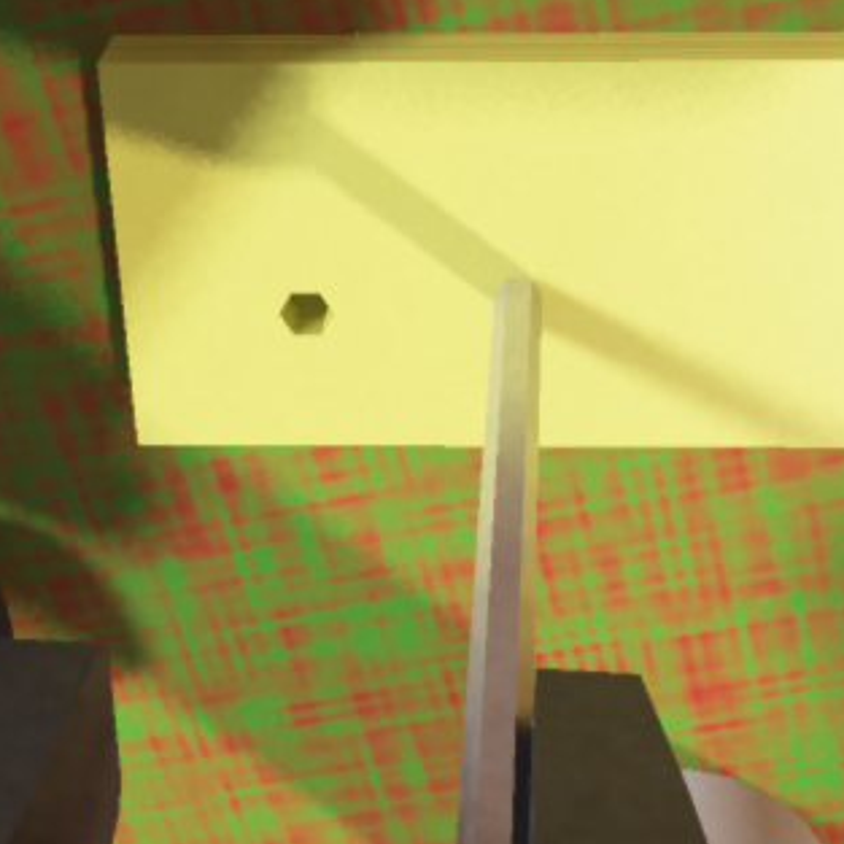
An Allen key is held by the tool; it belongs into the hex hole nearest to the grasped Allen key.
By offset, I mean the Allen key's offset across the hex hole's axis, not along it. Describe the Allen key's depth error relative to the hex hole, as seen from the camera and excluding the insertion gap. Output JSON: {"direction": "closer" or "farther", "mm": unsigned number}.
{"direction": "closer", "mm": 3.1}

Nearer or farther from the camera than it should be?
nearer

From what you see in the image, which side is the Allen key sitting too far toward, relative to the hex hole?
The right

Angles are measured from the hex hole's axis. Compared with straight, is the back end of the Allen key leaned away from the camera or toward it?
Away from the camera

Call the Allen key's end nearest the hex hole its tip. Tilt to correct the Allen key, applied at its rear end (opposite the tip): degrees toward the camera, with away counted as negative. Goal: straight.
3.7°
